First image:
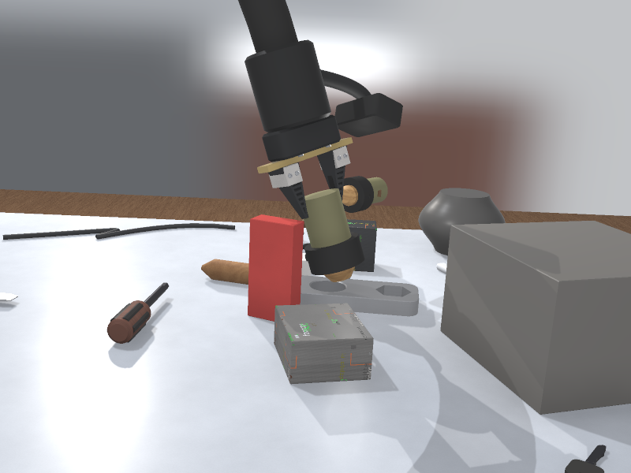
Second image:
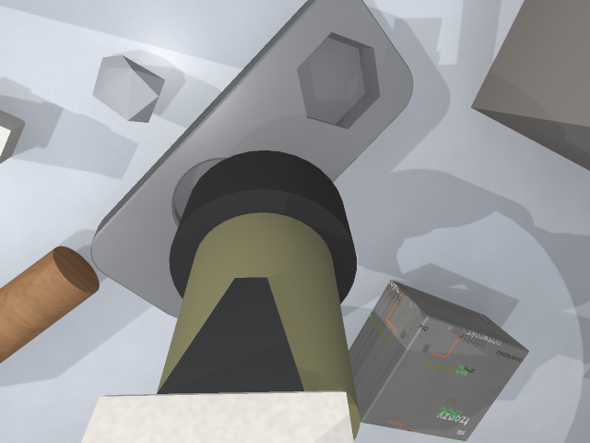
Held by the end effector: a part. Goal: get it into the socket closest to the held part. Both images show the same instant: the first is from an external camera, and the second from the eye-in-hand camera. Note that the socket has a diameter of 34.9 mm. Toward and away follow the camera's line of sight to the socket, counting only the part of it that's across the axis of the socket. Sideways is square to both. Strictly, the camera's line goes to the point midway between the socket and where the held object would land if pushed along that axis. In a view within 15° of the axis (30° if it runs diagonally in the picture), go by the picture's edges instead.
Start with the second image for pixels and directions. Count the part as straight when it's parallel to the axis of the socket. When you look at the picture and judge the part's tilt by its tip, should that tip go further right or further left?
The tip should go further left.
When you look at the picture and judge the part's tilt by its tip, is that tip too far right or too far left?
The tip is too far right.
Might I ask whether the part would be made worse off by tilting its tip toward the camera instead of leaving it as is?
Yes
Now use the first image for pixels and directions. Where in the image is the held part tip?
[341, 278]
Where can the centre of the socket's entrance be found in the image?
[328, 285]
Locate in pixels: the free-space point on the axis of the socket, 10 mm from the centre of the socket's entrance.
[328, 275]
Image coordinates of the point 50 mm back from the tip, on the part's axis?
[327, 228]
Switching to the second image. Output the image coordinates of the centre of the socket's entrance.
[222, 205]
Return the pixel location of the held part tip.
[267, 203]
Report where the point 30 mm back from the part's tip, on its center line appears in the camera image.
[264, 255]
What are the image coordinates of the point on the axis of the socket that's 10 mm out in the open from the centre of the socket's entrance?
[226, 214]
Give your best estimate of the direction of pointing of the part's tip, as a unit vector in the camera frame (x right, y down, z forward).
[-0.03, -0.55, 0.84]
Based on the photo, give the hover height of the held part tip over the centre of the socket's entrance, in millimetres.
11.0 mm
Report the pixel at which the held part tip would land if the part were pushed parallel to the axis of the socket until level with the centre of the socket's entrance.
[260, 194]
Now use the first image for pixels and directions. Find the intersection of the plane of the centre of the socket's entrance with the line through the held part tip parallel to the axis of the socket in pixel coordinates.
[340, 289]
